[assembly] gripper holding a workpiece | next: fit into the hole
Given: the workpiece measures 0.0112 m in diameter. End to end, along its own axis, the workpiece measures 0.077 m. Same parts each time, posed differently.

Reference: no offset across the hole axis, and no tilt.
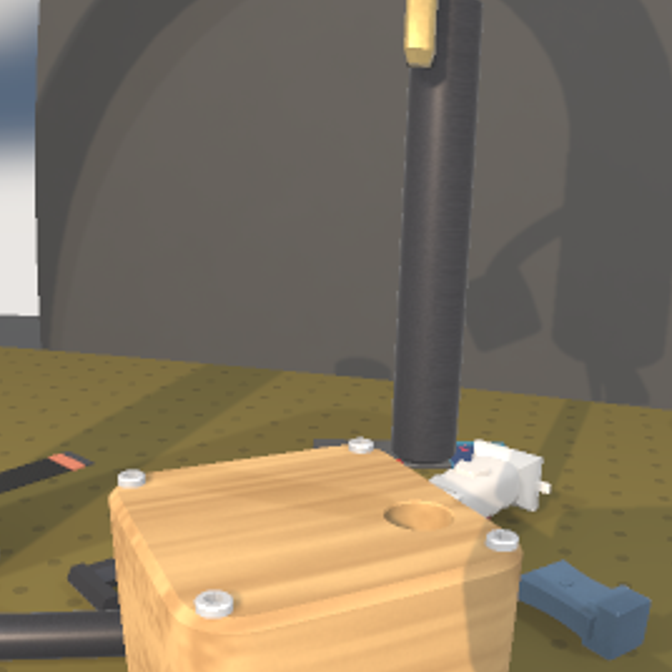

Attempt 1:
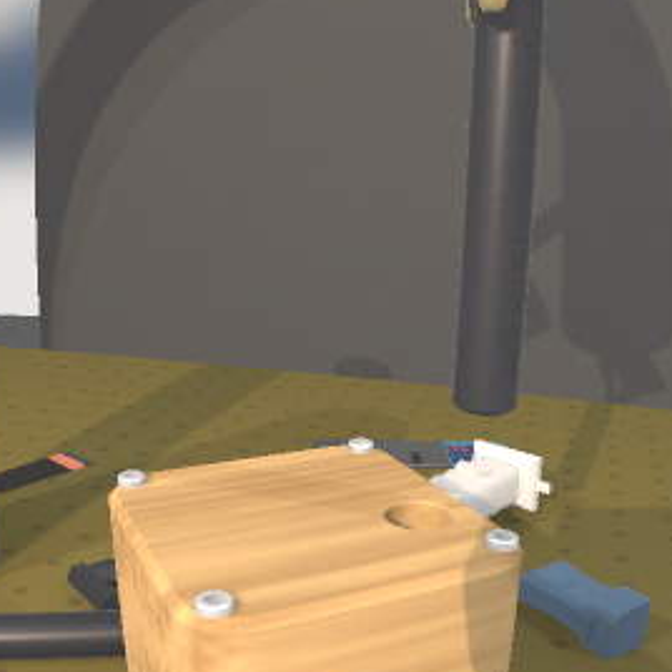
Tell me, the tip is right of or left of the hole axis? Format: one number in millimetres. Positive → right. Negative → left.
9.8
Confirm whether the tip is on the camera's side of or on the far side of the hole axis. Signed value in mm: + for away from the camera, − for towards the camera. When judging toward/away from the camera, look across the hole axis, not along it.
-0.2

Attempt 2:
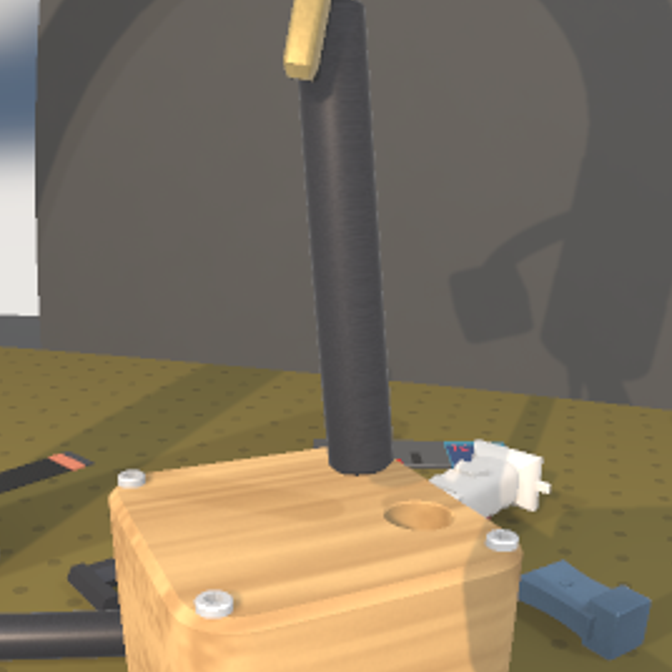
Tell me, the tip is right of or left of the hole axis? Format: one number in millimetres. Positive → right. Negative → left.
-10.4
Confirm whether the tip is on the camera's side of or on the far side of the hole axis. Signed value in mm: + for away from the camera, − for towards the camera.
-1.6

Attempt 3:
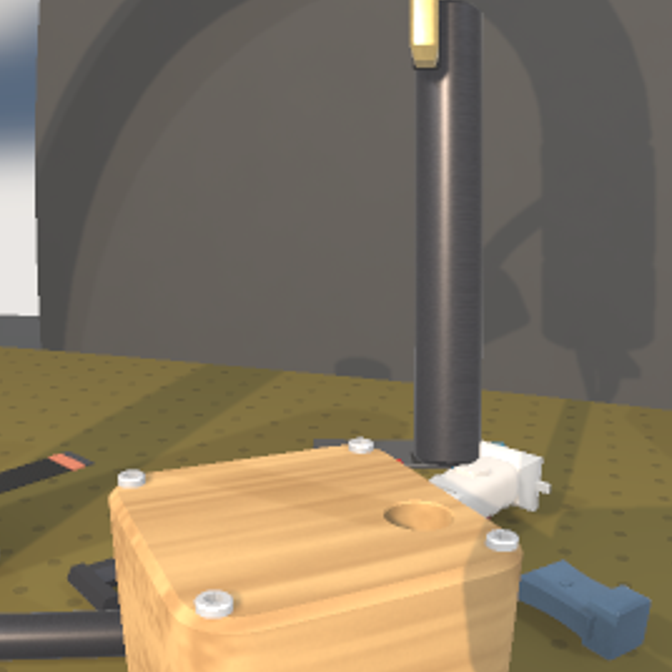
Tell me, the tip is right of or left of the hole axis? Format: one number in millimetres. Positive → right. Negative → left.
4.2
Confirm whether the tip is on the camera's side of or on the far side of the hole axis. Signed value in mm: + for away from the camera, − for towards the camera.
-3.3

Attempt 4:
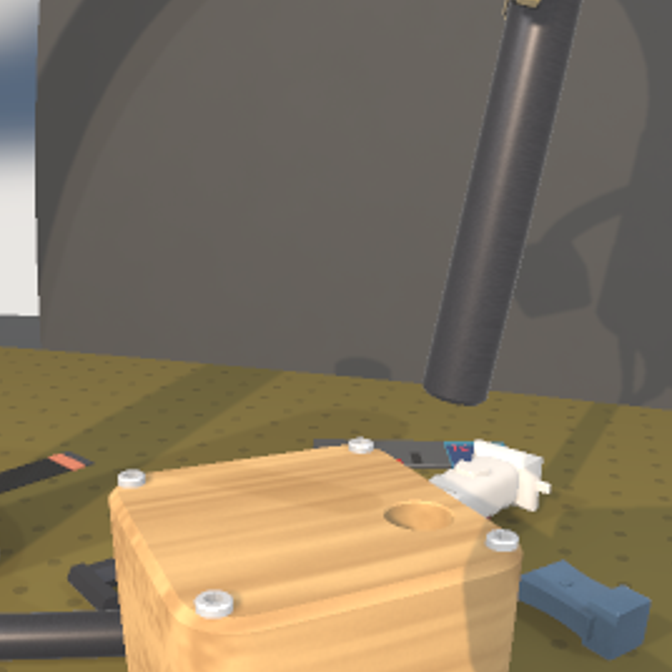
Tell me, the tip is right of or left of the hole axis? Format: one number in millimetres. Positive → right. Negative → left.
4.5
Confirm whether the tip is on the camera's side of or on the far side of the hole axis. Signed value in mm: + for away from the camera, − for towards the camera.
-0.3

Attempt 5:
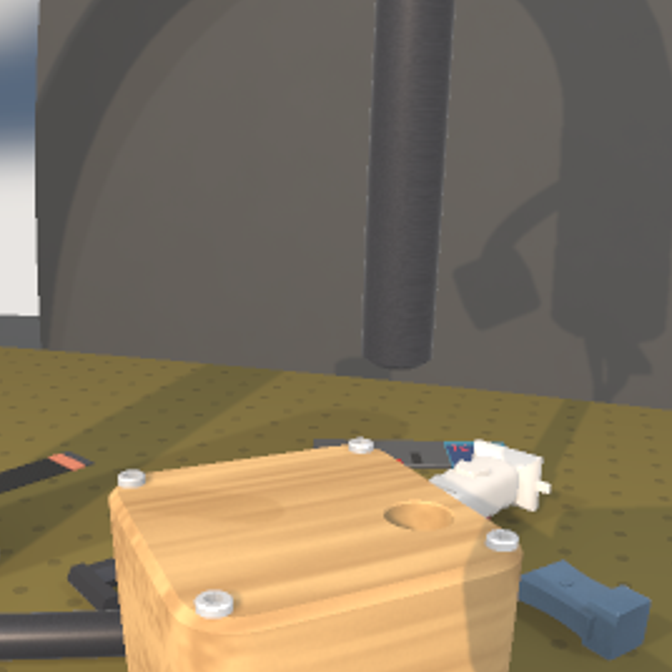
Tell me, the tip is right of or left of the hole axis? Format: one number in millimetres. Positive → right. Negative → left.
-5.2
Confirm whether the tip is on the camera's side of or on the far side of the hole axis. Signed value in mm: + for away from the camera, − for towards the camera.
-8.1

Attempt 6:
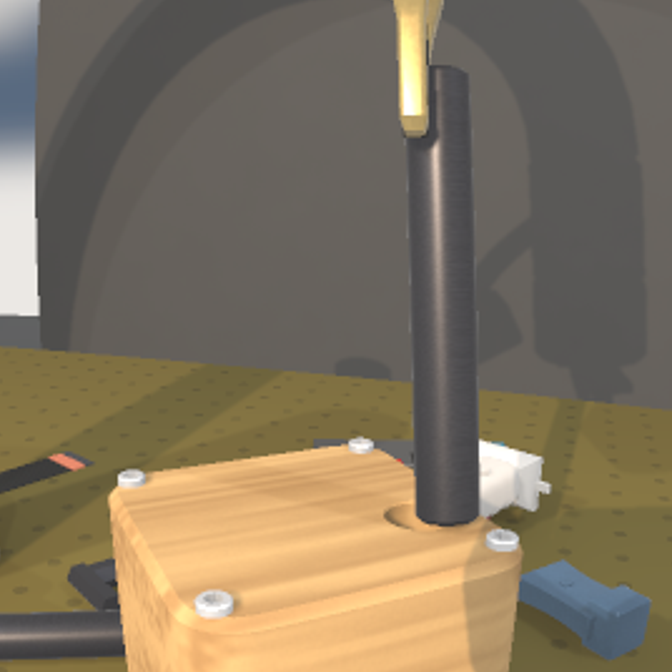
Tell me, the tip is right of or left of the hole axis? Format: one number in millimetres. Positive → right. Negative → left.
5.0
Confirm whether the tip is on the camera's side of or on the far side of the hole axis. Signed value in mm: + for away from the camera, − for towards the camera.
-3.2

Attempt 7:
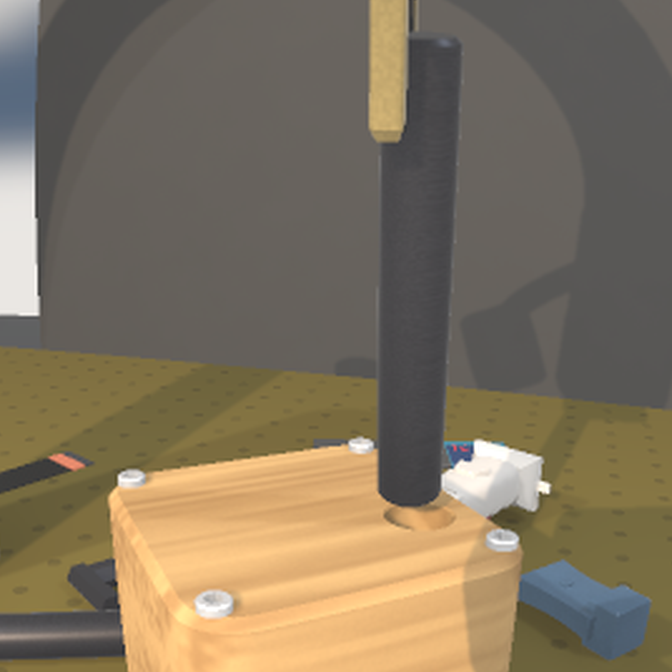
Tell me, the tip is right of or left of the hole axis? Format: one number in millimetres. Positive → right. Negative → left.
-2.1
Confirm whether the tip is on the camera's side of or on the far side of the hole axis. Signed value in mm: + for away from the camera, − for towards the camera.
0.0
